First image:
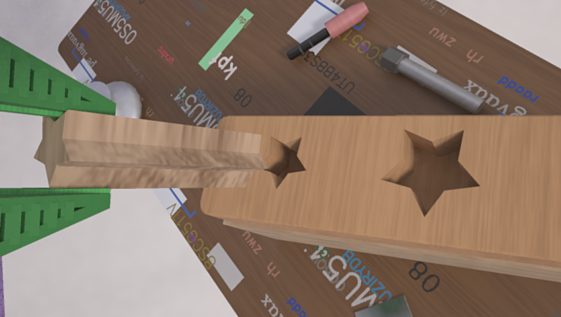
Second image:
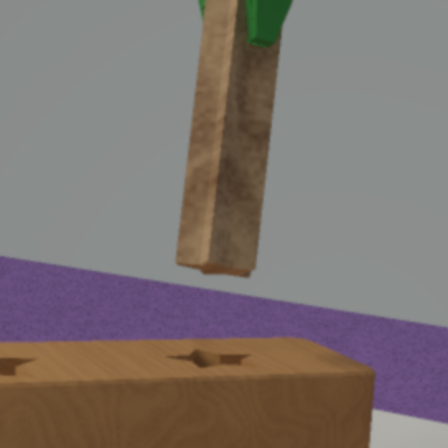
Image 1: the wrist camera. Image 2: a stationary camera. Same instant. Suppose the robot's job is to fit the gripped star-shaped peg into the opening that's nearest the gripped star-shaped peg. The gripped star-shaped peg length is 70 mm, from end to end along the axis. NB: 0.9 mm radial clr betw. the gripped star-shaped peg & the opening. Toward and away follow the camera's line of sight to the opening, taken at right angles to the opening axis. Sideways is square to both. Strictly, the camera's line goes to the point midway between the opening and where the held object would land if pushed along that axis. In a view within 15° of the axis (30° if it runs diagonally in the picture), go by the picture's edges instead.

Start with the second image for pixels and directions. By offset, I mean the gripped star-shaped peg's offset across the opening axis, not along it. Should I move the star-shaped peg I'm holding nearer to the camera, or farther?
I should move it nearer.

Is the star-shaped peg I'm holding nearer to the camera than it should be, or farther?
It's farther than it should be.

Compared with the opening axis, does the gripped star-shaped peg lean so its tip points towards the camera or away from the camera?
Towards

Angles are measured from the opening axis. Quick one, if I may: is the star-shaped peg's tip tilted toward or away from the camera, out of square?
Toward

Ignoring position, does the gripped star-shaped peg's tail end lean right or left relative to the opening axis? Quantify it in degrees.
3 deg right

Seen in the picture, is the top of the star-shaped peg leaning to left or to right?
right

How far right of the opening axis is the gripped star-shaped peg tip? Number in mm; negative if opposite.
0.0

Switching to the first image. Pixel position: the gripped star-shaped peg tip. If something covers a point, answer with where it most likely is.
(248, 158)

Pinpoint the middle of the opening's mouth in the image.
(281, 159)

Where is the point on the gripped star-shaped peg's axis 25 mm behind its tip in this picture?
(195, 154)

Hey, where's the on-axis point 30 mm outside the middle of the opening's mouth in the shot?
(243, 135)

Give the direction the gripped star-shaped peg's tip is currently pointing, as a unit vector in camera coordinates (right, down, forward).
[0.61, 0.05, 0.79]

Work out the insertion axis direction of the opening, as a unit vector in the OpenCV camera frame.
[0.45, 0.29, 0.85]

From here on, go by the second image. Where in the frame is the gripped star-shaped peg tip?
(218, 270)

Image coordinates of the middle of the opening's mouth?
(213, 358)

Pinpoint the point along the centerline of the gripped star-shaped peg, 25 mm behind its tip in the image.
(229, 171)

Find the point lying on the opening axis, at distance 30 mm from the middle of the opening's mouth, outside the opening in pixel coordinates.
(219, 236)

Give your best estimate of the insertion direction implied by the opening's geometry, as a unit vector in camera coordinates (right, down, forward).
[-0.07, 0.97, 0.21]

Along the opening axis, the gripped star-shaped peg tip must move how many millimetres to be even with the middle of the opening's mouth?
20.9 mm

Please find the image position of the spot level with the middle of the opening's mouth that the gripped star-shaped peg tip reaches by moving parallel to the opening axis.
(213, 354)

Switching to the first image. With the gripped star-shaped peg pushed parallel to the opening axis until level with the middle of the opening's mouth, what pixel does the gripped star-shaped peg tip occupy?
(274, 172)

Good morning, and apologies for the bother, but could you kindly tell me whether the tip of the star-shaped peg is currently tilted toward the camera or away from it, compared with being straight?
Toward
